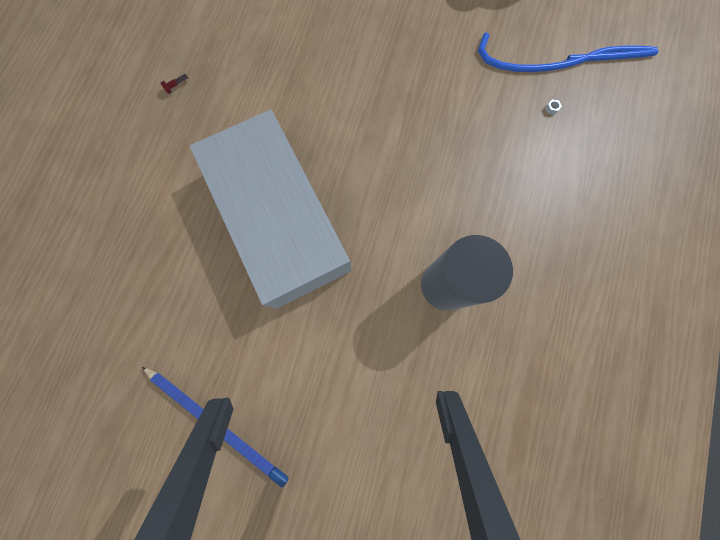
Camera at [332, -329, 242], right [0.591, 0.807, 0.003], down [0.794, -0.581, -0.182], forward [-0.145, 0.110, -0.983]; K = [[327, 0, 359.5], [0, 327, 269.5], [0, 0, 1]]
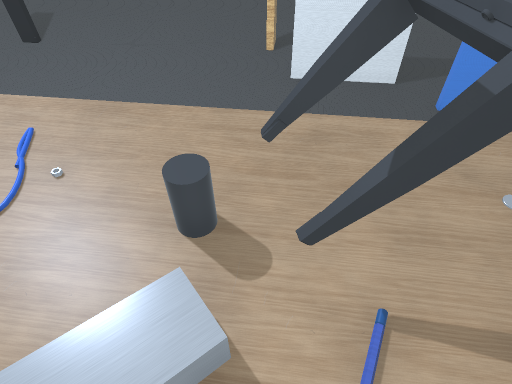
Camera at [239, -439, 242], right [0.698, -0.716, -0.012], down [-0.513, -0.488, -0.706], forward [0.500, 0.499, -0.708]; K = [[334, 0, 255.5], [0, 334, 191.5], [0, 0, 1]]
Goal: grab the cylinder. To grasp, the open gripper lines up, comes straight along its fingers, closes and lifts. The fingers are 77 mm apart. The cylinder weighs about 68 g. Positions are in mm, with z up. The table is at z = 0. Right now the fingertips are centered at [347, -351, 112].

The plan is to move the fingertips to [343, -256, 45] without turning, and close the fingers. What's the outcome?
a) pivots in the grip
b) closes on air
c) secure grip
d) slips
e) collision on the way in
c
